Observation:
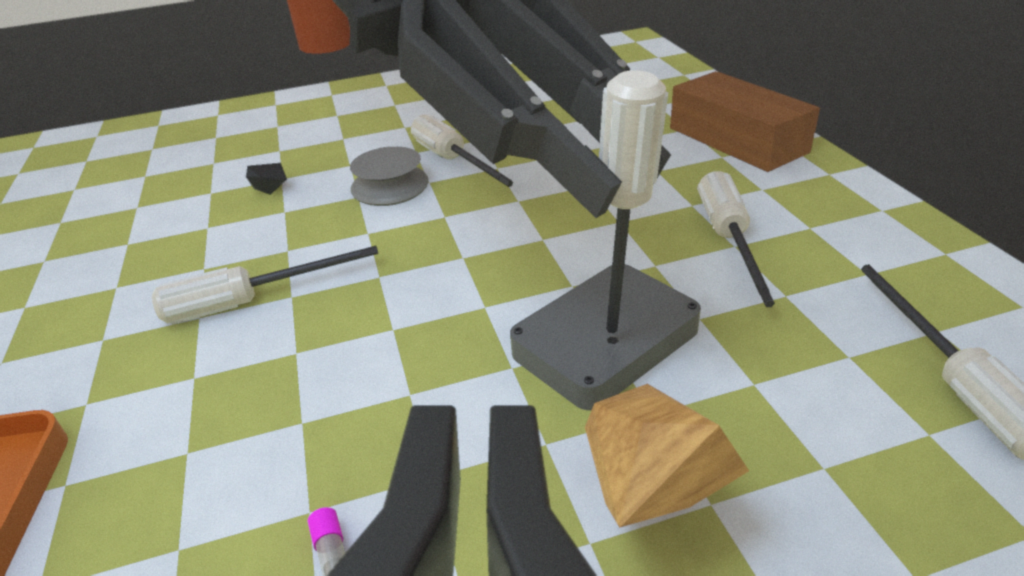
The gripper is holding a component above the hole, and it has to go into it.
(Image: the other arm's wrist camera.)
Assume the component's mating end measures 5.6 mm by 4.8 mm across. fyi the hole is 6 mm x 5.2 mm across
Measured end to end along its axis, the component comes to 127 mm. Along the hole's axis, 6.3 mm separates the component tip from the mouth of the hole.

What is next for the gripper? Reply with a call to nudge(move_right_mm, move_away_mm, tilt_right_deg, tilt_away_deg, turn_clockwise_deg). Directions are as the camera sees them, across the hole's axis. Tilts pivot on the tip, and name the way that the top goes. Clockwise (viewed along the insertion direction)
nudge(0.6, 0.1, -3, 3, 0)
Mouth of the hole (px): (612, 339)
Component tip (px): (611, 330)
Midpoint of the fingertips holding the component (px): (633, 186)
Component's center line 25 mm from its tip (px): (615, 291)
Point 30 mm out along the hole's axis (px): (613, 291)
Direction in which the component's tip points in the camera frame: [0.02, 0.76, 0.65]
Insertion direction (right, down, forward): [0.07, 0.79, 0.60]
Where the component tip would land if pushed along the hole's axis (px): (611, 340)
